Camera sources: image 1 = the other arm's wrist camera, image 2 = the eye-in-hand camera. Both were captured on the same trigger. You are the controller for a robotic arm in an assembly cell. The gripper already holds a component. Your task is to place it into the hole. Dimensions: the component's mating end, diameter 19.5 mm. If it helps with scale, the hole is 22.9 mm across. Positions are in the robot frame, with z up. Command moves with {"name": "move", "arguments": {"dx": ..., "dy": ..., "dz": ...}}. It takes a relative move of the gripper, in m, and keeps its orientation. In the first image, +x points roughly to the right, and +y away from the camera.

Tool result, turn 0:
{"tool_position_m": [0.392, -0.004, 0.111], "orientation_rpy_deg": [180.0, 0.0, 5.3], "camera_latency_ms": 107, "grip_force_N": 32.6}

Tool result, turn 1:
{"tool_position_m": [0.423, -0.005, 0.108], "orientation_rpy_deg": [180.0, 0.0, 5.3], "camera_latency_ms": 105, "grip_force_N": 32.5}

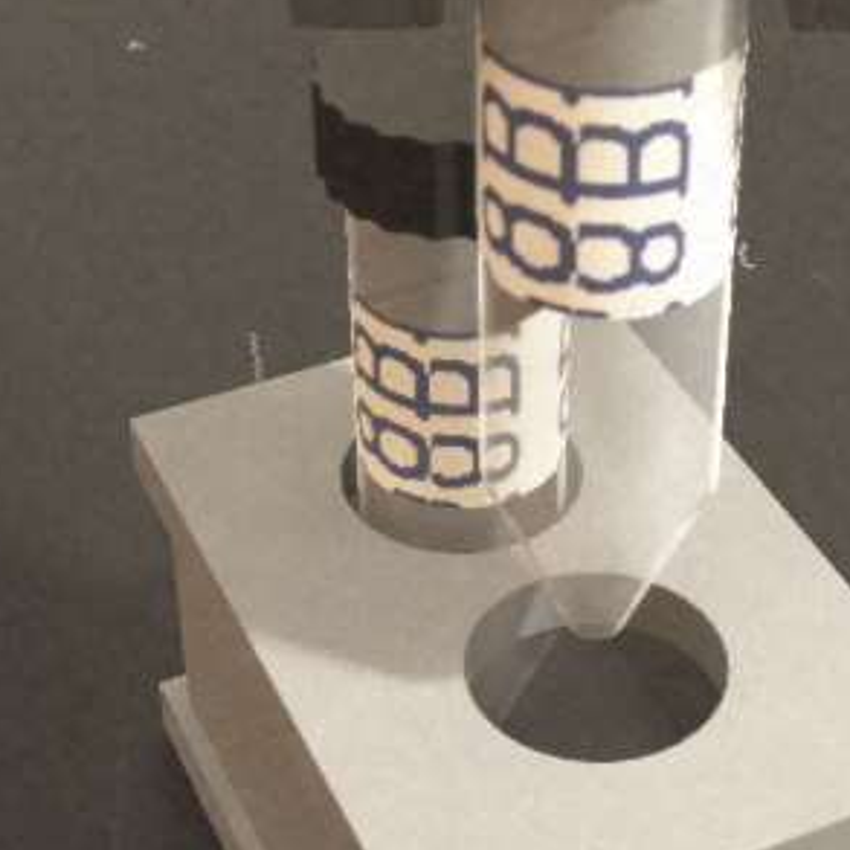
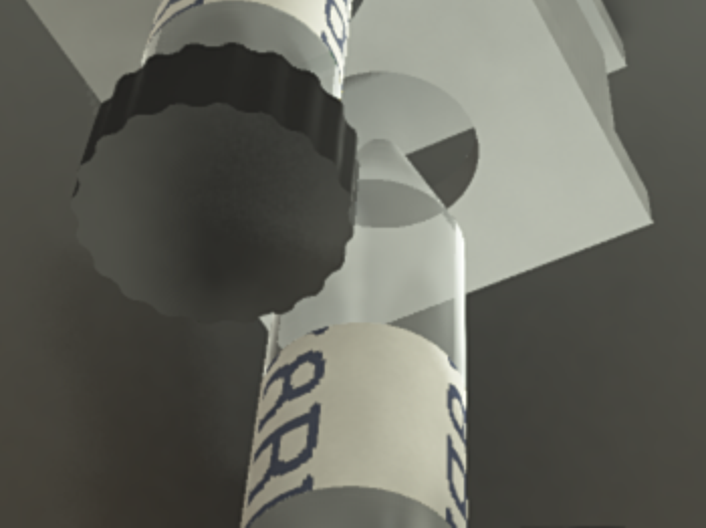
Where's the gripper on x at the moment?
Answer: 0.423 m
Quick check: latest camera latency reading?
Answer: 105 ms
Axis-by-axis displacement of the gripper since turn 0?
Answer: [0.031, -0.001, -0.003]
